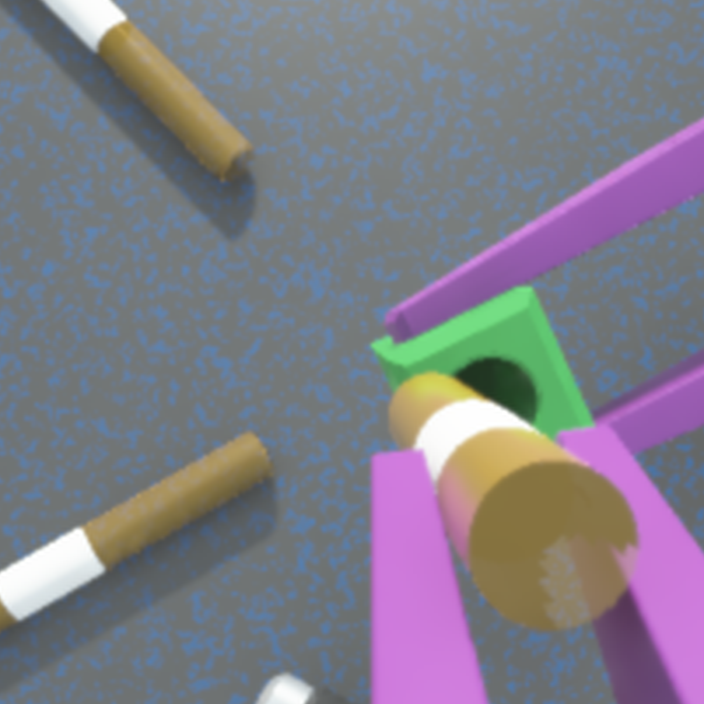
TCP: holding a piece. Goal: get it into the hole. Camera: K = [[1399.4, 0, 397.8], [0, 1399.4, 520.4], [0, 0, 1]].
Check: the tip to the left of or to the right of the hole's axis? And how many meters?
left, 0.010 m
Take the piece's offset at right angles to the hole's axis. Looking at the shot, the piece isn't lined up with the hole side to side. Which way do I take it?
Right
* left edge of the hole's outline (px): [444, 405]
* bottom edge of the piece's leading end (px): [431, 456]
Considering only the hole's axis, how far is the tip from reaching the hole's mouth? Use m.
Hard to tell from nearly end-on: probably 0.000 to 0.009 m. A side view would help.
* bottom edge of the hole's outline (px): [491, 452]
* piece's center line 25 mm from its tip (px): [446, 433]
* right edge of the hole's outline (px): [538, 404]
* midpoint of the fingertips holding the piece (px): [491, 477]
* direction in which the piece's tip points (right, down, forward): [-0.06, -0.17, 0.98]
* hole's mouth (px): [491, 405]
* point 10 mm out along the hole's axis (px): [500, 410]
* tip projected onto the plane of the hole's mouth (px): [429, 415]
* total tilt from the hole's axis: 0.0°
